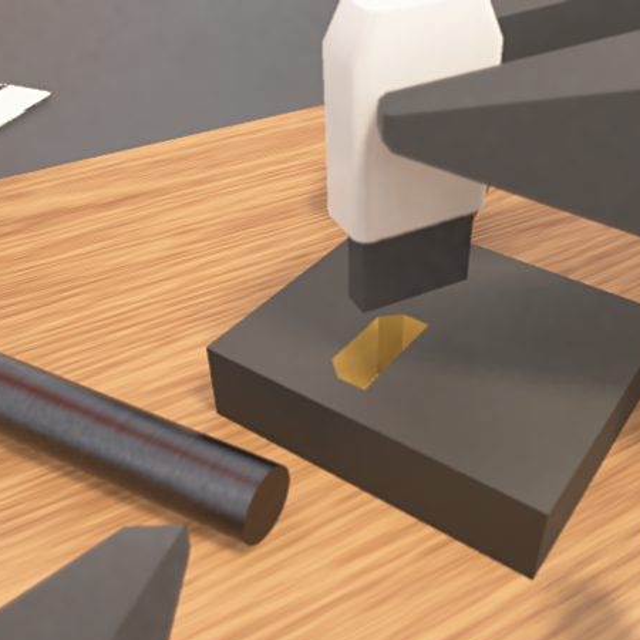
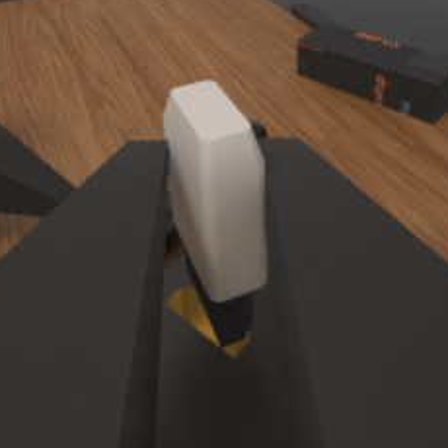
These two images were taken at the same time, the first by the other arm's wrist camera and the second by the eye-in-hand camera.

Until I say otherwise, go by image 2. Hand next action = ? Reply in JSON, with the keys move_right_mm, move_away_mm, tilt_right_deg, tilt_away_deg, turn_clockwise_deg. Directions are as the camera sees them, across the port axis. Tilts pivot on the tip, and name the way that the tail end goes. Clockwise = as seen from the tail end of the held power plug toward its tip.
{"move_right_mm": -2.4, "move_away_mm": 4.8, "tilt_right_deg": 0, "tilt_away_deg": 0, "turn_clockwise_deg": -28}
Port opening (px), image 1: [376, 346]
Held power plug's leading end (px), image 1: [404, 284]
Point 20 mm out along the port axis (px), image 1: [378, 246]
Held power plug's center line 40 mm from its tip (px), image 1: [413, 37]
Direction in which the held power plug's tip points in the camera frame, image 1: [-0.02, 0.77, 0.64]
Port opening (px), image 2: [210, 315]
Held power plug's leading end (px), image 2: [220, 299]
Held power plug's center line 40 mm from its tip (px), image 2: [210, 135]
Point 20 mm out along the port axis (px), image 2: [205, 247]
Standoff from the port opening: 10.7 mm
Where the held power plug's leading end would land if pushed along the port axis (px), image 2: [223, 335]
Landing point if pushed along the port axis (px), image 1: [402, 334]
